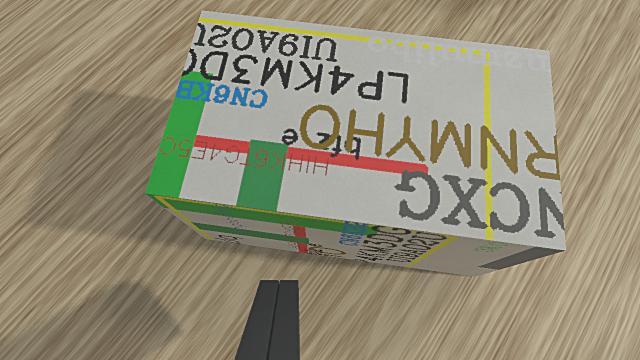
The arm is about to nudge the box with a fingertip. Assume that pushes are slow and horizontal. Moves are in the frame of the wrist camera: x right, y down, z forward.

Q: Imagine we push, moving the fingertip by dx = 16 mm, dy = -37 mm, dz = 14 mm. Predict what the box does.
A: It slides along with almost no turn.

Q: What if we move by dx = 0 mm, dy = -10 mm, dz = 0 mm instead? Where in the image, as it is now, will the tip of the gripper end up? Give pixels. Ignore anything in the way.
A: [280, 278]
